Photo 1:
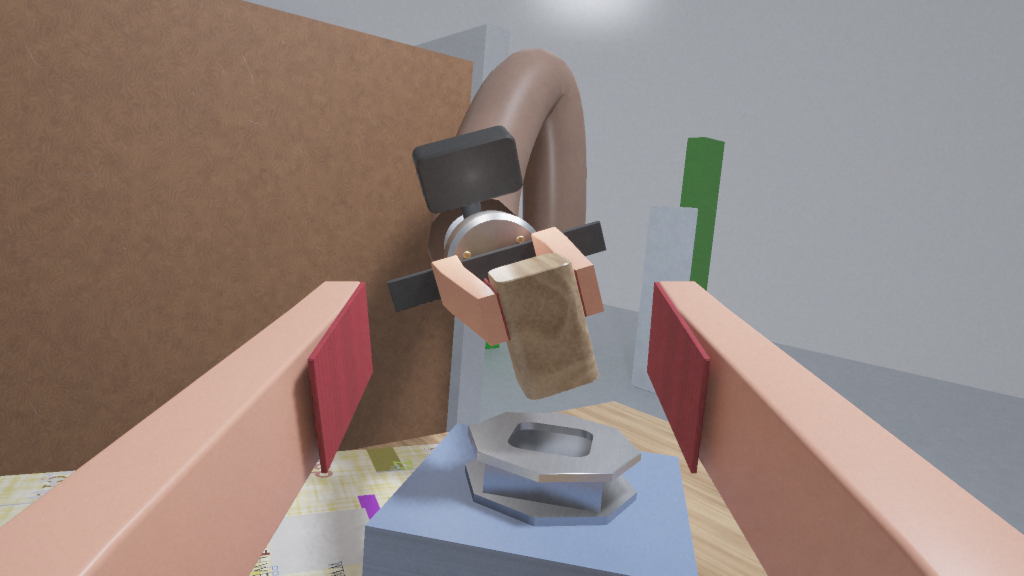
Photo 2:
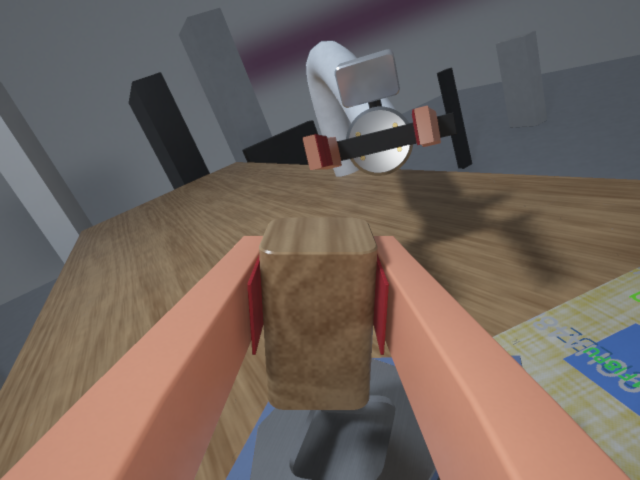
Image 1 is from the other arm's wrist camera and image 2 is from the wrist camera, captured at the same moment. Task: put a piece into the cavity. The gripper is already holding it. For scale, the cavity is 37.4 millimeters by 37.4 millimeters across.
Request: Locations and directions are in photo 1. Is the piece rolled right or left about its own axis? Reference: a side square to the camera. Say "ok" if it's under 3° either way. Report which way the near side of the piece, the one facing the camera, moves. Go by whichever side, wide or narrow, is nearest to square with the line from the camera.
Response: Right

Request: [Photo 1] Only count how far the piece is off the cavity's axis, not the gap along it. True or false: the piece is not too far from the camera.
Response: True

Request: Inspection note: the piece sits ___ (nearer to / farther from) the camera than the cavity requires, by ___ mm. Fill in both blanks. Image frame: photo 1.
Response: Nearer to, 1.4 mm

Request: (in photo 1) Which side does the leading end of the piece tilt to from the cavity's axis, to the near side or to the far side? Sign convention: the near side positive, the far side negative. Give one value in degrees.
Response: -9

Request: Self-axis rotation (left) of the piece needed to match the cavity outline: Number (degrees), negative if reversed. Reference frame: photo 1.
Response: 22

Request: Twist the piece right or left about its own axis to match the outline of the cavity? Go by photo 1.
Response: Left
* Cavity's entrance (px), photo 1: x=551, y=438
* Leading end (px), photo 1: x=556, y=378
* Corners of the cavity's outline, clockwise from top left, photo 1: x=519, y=420, x=594, y=431, x=588, y=459, x=504, y=446
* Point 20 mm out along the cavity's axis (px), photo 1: x=555, y=396
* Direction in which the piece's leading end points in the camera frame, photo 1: [0.25, 0.94, 0.23]
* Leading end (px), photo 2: x=318, y=375
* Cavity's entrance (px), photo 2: x=343, y=434
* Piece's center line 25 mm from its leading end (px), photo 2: x=318, y=314
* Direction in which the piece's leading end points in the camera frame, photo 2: [0.00, 0.94, 0.34]
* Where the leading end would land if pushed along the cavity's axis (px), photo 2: x=344, y=430
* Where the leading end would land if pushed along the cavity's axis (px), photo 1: x=551, y=439

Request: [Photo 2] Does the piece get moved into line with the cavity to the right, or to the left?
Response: left

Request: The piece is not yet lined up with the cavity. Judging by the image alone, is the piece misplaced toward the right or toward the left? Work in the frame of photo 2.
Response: Toward the right
